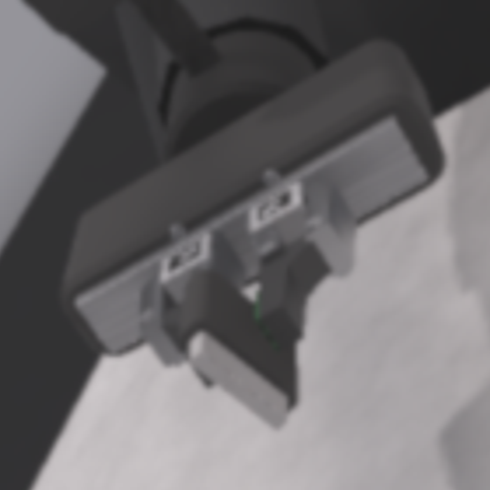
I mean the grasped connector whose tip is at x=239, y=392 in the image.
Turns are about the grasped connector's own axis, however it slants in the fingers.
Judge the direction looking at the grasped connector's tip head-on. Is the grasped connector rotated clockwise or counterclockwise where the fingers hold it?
Counterclockwise
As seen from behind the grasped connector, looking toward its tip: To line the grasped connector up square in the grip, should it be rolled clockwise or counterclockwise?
Counterclockwise
